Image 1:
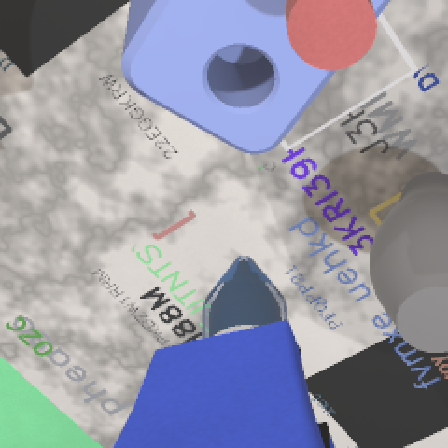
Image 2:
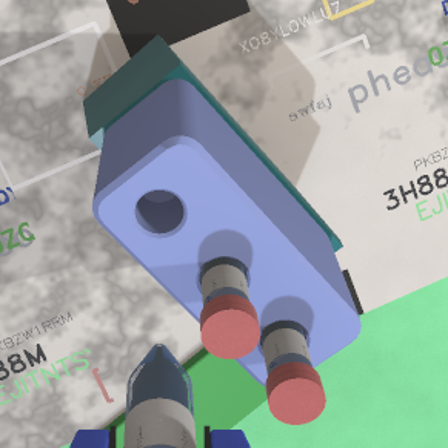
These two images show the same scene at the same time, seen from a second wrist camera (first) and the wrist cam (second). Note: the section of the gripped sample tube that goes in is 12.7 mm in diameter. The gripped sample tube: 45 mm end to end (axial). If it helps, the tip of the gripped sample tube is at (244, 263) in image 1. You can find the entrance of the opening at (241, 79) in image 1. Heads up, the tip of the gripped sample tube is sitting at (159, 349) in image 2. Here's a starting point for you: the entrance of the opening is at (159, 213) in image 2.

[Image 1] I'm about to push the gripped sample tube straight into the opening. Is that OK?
Yes. It's lined up and straight, so slide it straight in.
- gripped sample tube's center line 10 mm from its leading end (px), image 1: (245, 304)
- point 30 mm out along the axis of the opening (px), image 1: (243, 162)
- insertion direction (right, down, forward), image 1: [-0.11, -0.71, 0.70]
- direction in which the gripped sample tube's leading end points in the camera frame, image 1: [-0.11, -0.71, 0.70]
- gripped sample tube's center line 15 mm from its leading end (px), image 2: (159, 400)
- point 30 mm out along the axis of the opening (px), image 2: (159, 273)
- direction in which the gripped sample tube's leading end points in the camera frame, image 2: [0.00, -0.33, 0.94]
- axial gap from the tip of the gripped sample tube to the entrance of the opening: 59.2 mm
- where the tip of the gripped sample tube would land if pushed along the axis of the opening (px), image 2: (159, 212)
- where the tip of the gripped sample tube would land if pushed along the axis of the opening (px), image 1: (239, 80)
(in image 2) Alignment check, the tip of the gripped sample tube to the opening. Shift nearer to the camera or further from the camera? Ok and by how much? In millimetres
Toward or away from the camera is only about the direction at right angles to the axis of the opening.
0.4 mm further
